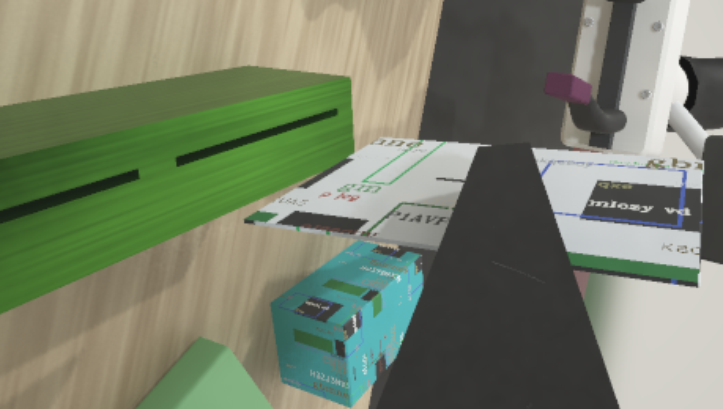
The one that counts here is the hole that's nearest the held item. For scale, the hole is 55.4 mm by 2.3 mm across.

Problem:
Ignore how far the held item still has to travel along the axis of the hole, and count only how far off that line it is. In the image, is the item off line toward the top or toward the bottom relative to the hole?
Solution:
Toward the bottom

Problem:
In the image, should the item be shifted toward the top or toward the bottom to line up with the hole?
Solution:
Toward the top

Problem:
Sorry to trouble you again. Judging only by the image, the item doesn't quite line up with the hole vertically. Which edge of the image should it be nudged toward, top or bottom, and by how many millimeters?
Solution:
Top, 8 mm

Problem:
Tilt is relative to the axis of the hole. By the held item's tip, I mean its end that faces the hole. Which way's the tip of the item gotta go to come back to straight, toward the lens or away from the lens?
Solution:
Away

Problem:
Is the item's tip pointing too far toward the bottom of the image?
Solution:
Yes

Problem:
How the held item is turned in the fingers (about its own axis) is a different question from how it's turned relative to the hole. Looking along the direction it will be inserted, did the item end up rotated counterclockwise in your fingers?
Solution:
No

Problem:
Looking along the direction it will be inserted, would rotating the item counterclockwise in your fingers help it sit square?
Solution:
Yes

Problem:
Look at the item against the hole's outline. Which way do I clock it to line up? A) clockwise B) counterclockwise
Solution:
A

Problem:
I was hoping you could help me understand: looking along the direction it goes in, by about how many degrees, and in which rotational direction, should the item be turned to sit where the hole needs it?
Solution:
4° clockwise

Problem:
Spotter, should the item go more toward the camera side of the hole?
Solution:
No
